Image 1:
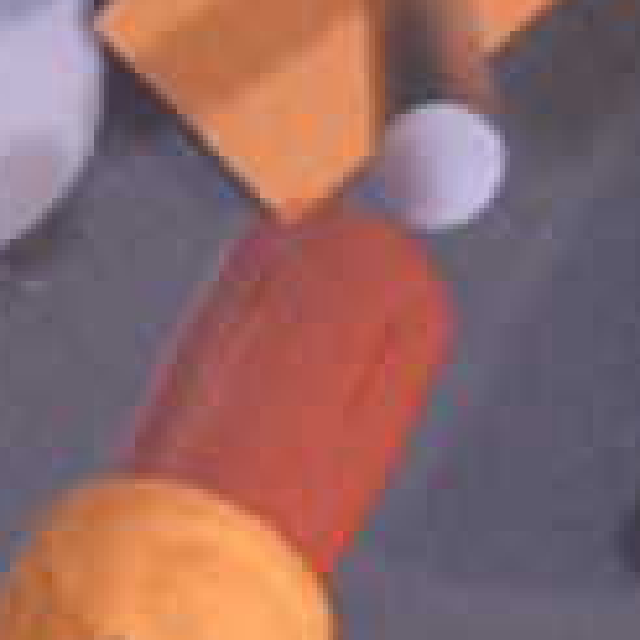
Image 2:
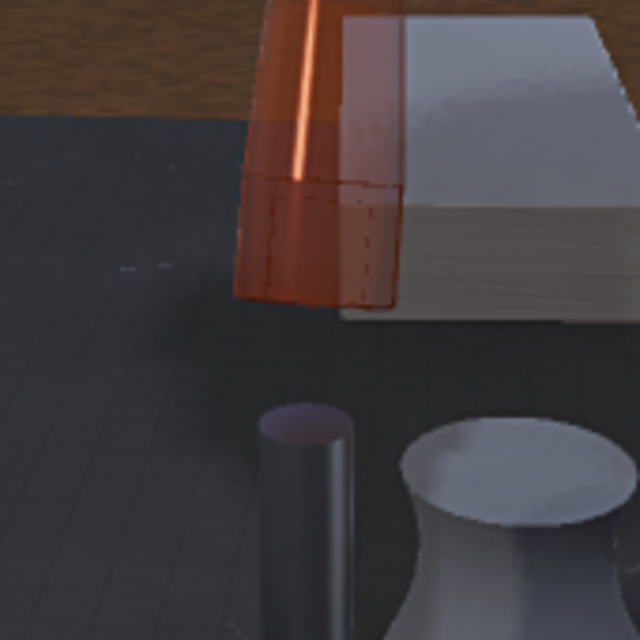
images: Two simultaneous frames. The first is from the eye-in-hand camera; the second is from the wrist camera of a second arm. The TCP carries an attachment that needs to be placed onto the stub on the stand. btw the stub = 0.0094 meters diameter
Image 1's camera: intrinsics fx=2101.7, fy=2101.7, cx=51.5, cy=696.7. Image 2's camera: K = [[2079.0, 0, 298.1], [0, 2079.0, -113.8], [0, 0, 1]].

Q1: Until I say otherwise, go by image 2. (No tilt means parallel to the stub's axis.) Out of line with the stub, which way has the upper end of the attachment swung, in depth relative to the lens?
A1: Away from the lens
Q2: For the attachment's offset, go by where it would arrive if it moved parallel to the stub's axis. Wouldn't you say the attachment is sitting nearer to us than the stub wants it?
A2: No
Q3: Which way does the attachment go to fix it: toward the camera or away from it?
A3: Toward the camera, 9.7 mm.
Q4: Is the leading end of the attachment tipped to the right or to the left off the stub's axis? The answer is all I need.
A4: left
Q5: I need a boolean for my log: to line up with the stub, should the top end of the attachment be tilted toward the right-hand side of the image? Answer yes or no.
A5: no
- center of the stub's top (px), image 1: [436, 167]
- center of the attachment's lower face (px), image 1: [331, 298]
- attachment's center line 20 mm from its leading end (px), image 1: [240, 476]
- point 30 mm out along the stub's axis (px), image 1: [456, 355]
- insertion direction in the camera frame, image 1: [0.11, -0.59, 0.80]
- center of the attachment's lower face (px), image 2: [314, 303]
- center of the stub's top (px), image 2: [306, 424]
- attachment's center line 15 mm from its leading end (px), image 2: [325, 155]
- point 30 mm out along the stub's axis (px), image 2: [306, 131]
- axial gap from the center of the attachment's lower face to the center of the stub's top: 8.6 mm
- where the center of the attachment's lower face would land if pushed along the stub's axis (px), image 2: [314, 382]
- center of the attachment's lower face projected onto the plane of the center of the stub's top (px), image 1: [331, 248]
